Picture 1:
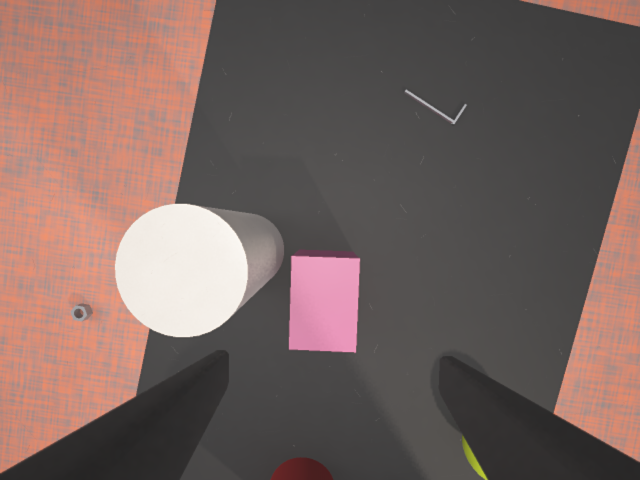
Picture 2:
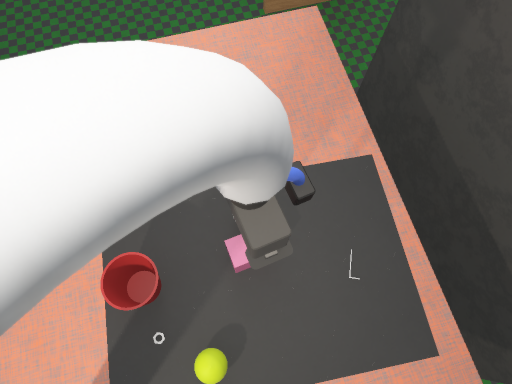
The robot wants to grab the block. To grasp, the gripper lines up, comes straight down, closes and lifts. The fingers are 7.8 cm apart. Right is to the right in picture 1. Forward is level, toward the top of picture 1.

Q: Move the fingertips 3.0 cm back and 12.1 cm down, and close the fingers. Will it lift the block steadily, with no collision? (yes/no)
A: yes

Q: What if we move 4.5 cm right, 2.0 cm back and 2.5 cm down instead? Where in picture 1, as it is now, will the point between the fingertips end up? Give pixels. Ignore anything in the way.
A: (430, 389)

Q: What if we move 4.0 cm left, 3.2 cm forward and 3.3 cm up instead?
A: (182, 312)

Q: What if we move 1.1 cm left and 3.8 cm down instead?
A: (309, 334)

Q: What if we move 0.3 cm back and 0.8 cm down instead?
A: (332, 368)
